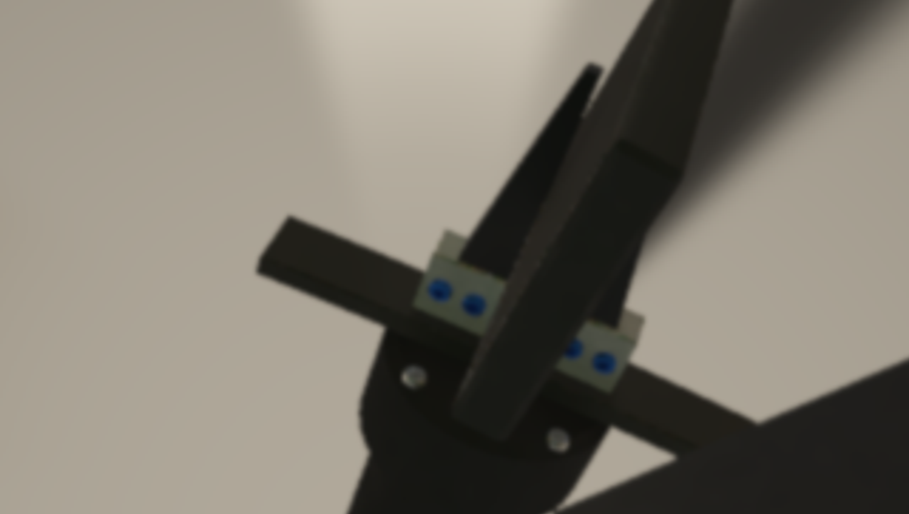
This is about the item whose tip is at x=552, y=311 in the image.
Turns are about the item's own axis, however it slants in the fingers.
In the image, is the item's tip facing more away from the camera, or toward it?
Toward
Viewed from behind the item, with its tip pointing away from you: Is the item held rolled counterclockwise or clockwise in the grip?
Counterclockwise
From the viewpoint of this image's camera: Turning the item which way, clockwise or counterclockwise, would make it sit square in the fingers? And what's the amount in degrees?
Counterclockwise, 5°
